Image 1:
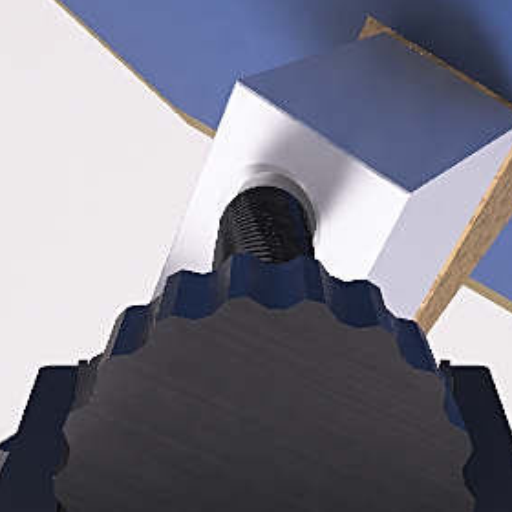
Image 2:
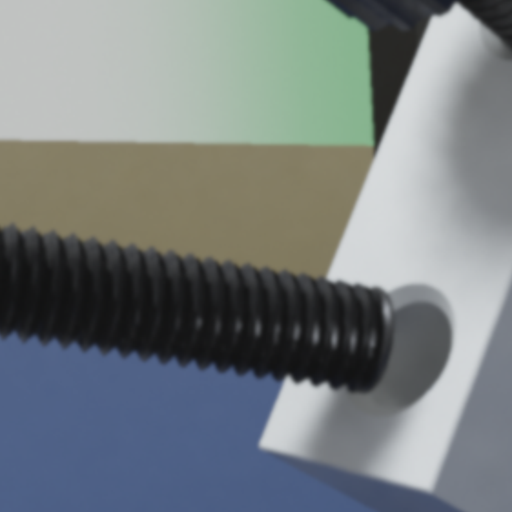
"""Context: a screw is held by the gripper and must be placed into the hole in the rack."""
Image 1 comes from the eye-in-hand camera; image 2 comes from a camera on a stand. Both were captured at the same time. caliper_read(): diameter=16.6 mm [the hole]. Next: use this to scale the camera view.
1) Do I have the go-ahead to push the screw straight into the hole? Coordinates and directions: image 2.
Not yet. Swing the screw's rear end 21 degrees toward the top of the picture and 21 degrees to the near side, pivoting on its leading end. Shift the screw 0.8 mm toward the top of the picture and 1.1 mm to the near side. Then push it straight in.

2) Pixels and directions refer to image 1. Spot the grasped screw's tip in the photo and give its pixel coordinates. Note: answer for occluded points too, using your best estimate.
(264, 229)

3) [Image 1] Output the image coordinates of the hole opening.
(268, 221)

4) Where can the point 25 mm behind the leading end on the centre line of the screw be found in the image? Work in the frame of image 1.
(264, 270)

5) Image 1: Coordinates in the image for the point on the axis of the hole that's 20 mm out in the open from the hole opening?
(207, 255)

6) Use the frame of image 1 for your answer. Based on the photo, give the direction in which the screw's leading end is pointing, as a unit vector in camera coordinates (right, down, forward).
[0.00, -0.38, 0.93]

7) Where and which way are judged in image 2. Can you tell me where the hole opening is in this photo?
(398, 349)

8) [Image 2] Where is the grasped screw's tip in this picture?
(374, 340)

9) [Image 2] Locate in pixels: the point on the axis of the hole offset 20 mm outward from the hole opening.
(308, 293)

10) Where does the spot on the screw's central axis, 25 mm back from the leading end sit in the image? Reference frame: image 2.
(207, 313)

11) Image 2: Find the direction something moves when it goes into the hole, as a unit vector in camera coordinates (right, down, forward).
[0.63, 0.45, 0.64]

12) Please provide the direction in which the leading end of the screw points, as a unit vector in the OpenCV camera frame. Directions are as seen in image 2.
[0.93, 0.18, 0.32]

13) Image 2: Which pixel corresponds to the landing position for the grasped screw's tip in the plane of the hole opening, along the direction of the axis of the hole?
(390, 350)

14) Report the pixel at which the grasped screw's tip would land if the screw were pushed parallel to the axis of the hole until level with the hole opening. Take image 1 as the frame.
(275, 223)

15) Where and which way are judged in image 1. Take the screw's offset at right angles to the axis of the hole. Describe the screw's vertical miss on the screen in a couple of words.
Too far down
